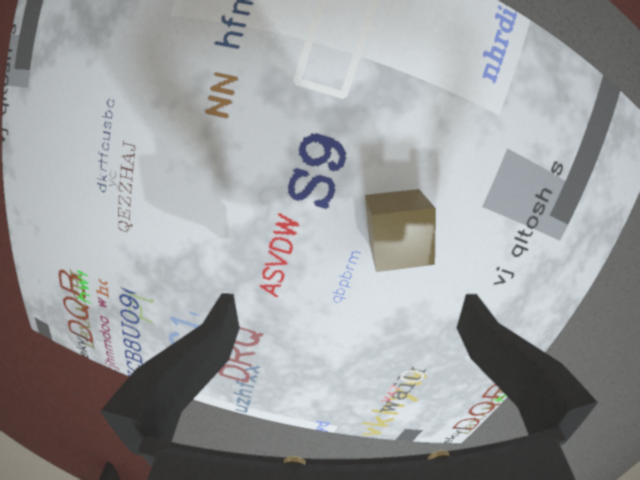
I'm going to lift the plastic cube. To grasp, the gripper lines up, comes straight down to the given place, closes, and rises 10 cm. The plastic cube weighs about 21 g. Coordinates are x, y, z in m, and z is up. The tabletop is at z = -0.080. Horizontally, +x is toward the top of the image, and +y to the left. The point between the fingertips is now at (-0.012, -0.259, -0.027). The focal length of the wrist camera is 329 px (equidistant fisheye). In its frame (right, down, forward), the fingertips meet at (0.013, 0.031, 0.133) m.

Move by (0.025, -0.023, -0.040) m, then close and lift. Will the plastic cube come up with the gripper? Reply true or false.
true

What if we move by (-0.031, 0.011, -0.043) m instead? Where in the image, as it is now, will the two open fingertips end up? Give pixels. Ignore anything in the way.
(243, 307) and (407, 308)

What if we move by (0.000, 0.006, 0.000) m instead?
(222, 311) and (447, 312)

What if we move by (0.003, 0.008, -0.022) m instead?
(230, 277) and (431, 279)

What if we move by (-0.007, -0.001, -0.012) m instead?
(246, 308) and (451, 308)
